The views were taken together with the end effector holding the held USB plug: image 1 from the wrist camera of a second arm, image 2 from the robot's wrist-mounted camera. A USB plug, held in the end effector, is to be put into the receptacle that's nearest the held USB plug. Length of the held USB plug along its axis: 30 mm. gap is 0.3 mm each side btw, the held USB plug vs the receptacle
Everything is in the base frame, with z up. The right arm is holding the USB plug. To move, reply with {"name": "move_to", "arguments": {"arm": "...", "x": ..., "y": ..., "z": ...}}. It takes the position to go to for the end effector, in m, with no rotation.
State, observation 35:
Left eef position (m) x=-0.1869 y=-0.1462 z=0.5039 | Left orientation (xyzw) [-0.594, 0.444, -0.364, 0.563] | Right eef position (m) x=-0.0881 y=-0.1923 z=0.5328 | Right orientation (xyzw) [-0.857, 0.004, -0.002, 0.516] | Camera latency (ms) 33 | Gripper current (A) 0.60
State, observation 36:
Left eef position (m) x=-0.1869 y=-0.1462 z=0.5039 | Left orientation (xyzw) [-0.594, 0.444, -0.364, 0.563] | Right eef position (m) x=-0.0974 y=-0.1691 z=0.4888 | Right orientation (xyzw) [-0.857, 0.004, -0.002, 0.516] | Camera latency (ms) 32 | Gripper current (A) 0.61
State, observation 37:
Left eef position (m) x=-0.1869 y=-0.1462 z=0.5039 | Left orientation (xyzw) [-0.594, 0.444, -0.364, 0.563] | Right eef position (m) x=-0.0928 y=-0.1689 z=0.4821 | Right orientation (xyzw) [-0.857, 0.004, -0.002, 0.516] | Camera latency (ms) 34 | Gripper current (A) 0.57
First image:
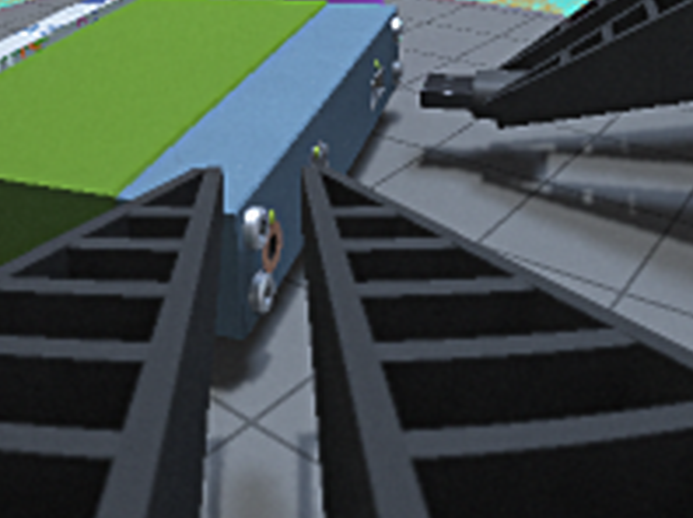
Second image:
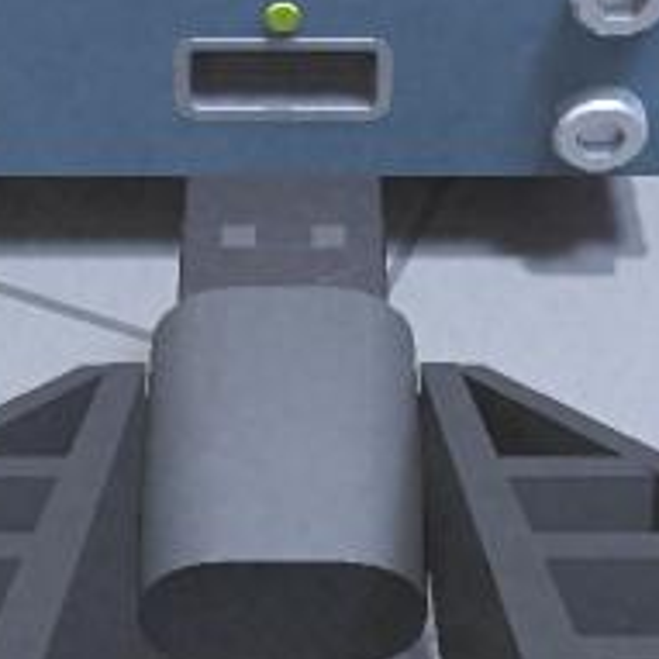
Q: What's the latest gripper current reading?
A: 0.57 A
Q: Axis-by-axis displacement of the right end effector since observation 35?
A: x=-0.0047 y=0.0234 z=-0.0507
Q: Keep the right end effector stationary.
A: {"name": "move_to", "arguments": {"arm": "right", "x": -0.0928, "y": -0.1689, "z": 0.4821}}
